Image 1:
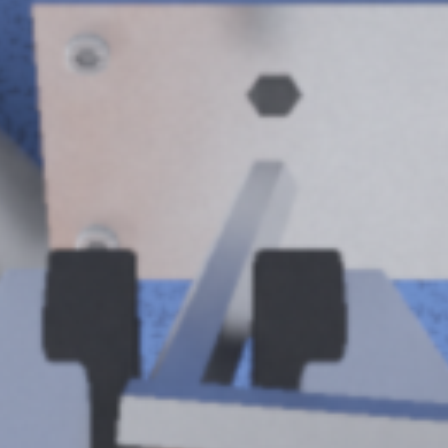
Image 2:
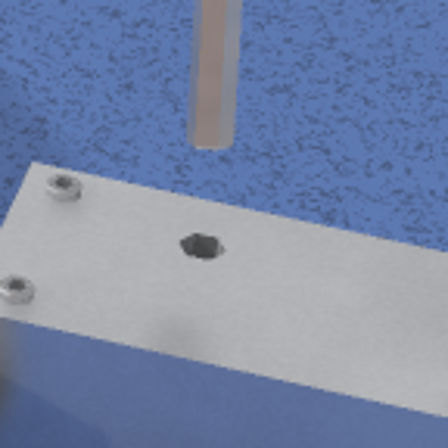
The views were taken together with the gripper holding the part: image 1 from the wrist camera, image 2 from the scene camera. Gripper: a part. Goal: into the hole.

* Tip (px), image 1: (269, 184)
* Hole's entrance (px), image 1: (274, 95)
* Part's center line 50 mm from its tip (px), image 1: (194, 372)
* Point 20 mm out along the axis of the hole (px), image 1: (281, 203)
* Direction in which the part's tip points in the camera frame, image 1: [0.14, -0.30, 0.94]
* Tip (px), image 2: (209, 146)
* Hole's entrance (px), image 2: (202, 246)
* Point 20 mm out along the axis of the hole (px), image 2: (224, 113)
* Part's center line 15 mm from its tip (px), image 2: (216, 26)
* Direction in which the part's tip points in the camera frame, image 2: [-0.02, 0.93, 0.38]
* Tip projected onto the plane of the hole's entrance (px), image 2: (193, 248)
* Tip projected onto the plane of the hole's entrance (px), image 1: (264, 102)
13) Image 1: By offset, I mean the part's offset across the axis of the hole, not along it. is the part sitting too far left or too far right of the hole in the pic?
too far left
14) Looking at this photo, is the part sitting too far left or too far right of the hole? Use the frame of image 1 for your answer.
It's sitting too far left.
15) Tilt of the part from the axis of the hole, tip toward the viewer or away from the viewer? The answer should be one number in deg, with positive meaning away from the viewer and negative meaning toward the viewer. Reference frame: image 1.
20
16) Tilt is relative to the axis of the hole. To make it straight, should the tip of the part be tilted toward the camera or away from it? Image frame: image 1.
The tip should be tilted 20° toward the camera.
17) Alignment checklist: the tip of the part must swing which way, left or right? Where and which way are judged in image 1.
left
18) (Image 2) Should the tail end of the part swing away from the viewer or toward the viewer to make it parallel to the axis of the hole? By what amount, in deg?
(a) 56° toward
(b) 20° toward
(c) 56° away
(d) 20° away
b
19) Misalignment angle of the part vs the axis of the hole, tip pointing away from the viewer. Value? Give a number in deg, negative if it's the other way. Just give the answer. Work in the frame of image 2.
-20
